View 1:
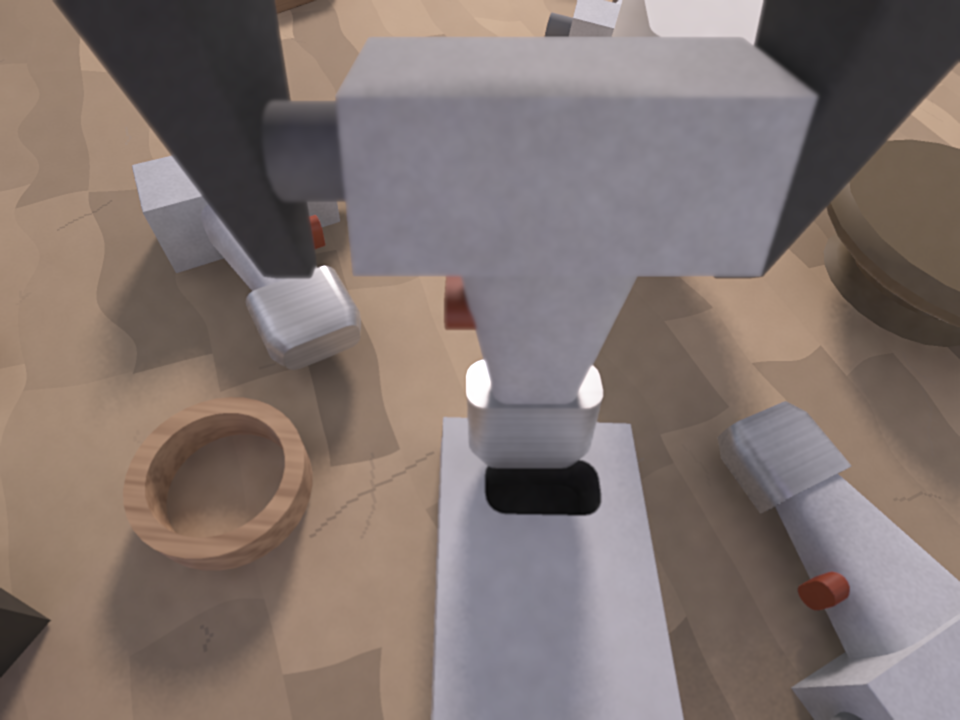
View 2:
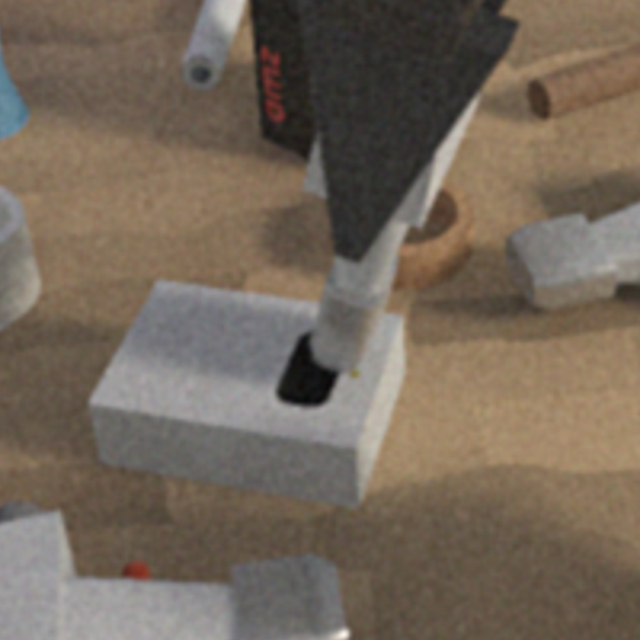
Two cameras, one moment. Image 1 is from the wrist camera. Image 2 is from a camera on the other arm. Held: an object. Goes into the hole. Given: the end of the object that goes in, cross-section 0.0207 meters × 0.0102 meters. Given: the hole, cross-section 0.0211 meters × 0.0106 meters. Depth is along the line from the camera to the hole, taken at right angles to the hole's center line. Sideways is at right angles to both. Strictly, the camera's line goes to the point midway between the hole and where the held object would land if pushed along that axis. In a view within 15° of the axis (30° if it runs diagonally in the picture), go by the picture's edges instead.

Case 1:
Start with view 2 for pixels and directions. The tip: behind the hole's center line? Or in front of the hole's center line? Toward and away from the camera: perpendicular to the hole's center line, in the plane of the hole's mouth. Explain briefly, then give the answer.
View 2: tip at [344, 342], hole at [313, 368]
View 1: tip at [527, 448], hole at [543, 485]
Let g be the gap along the axis, d the offset away from view 2's camera, and s the offset to the right in view 2
s ≈ 6.0 mm
In view 2 it looks 4.3 mm out along the axis: 0.73 g + 0.68 d - 0.01 s = 4.3
In view 1 it looks 4.2 mm out along the axis: 0.39 g - 0.7 d + 0.6 s = 4.2
Solving: g = 4.5 mm, d = 1.6 mm
Answer: behind

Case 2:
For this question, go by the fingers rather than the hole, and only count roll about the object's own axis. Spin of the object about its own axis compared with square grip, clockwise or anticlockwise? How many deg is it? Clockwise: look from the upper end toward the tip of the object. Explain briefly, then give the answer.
Across its tip, its midline runs from [323, 335] to [364, 349]
Square in the fingers, that would run from [323, 335] to [364, 349]
So it's rolled about 0°
Answer: 0°

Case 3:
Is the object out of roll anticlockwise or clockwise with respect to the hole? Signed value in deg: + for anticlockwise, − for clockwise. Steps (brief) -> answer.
Across its tip, its midline runs from [323, 335] to [364, 349]
Matched to the hole, that would run from [323, 335] to [365, 349]
So it's rolled about 1° clockwise
Answer: -1

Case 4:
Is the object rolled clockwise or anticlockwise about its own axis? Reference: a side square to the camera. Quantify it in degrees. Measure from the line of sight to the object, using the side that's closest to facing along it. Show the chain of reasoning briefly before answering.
Across its tip, its midline runs from [323, 335] to [364, 349]
Square to the camera, that would run from [322, 337] to [365, 348]
So it's rolled about 7° clockwise
Answer: clockwise, 7°

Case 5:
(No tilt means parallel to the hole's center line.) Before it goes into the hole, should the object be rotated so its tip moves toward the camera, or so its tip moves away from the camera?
It should be rotated so its tip moves away from the camera.

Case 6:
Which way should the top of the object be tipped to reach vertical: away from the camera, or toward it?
toward

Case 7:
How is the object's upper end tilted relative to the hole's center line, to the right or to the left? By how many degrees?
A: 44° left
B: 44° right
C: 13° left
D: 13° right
D

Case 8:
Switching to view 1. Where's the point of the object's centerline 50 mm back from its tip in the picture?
[553, 179]

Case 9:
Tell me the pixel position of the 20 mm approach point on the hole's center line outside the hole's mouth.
[569, 438]

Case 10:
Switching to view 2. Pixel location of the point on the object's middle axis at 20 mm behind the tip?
[365, 258]

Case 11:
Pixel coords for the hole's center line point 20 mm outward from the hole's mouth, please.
[307, 286]

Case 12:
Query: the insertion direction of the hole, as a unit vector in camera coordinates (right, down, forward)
[0.04, 0.76, 0.65]

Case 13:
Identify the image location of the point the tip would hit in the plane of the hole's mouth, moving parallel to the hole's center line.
[344, 360]

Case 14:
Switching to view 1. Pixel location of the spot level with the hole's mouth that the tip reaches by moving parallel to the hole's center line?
[523, 458]

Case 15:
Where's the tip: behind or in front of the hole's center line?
behind

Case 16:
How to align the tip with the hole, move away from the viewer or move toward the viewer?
toward
